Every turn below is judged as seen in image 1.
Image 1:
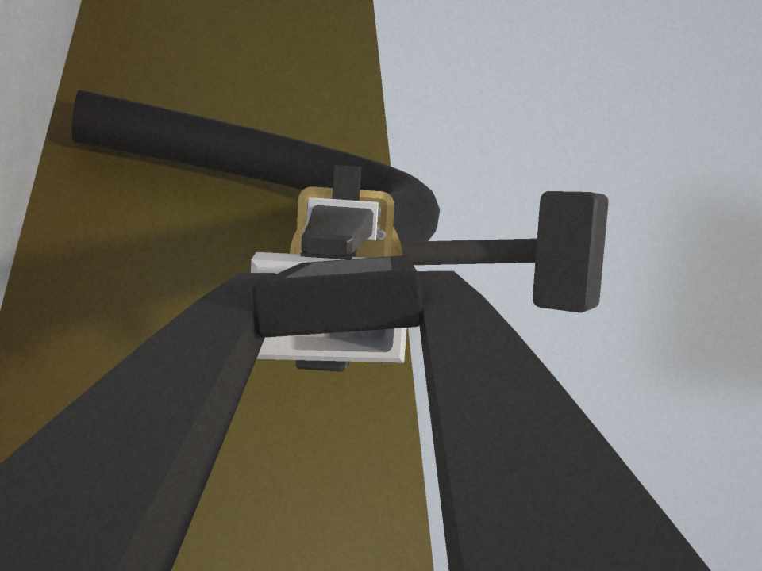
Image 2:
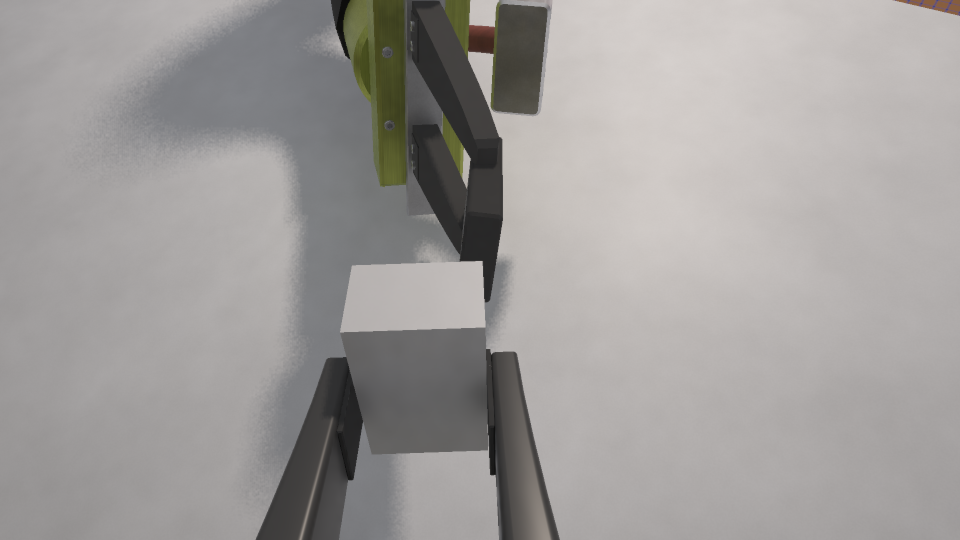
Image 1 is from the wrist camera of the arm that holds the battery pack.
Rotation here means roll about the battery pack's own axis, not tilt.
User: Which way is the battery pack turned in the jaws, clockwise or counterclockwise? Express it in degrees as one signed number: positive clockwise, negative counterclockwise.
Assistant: -3.5
